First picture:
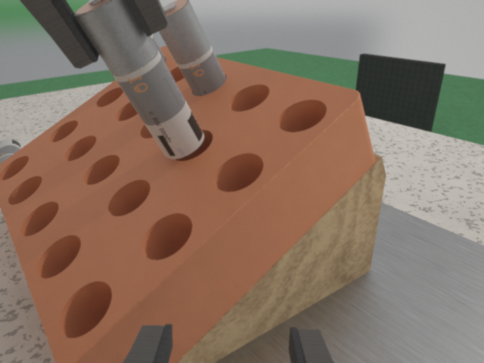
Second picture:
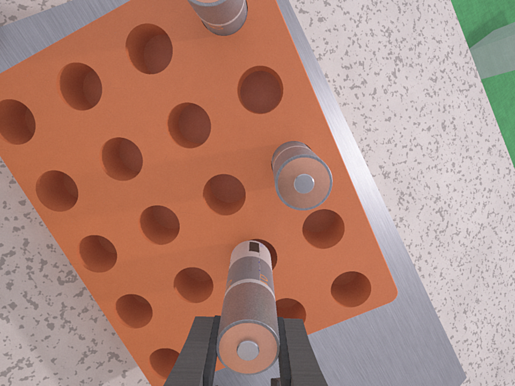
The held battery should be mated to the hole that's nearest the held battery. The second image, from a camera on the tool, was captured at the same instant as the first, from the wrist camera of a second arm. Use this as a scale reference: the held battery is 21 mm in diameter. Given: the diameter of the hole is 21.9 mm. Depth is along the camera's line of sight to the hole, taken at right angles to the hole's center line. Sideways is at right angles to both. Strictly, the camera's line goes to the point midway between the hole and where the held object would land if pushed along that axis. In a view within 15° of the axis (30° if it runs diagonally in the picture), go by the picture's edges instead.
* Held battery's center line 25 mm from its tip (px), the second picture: (250, 282)
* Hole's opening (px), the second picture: (256, 258)
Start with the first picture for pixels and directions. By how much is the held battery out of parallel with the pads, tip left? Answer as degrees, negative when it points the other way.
0
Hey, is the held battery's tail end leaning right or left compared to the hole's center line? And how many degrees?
2 degrees right
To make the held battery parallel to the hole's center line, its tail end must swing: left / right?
Left
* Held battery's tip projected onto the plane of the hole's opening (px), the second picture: (250, 257)
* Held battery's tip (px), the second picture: (250, 259)
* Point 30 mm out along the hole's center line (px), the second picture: (255, 287)
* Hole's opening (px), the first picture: (192, 144)
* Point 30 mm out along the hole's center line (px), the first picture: (160, 93)
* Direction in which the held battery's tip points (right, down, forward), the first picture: [0.36, 0.70, 0.62]
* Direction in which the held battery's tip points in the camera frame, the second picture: [-0.01, -0.23, 0.97]
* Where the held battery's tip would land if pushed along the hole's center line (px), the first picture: (186, 147)
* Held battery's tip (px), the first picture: (184, 144)
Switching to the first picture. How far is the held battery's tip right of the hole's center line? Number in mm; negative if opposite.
-3.0
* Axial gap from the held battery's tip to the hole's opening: 1.8 mm
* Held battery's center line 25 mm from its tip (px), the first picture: (158, 101)
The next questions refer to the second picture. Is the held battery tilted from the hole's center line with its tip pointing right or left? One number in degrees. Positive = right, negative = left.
-1
